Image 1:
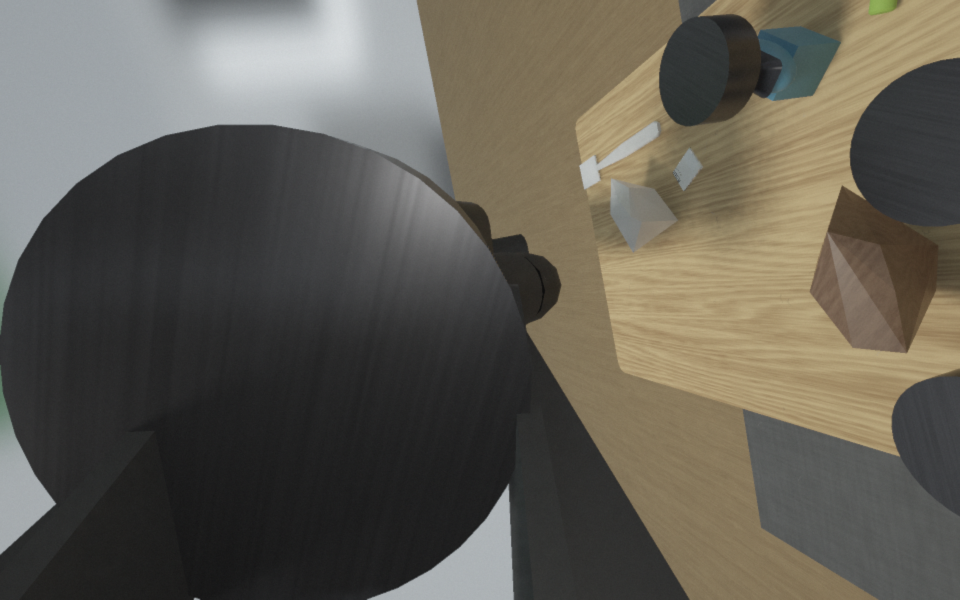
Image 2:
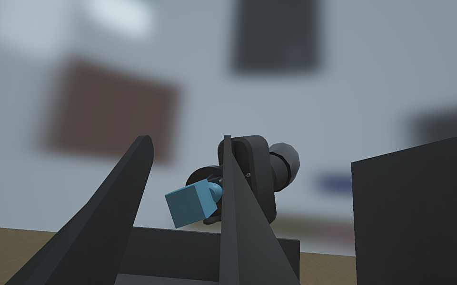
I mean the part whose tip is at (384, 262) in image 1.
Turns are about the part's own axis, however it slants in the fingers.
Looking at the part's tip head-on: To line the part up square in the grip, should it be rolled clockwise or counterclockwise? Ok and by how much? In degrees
15° clockwise

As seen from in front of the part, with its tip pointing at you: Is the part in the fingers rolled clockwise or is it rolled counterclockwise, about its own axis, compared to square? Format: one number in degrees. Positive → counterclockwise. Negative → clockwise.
15

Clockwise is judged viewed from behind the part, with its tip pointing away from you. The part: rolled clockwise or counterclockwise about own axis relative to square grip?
clockwise

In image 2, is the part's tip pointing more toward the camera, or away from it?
toward
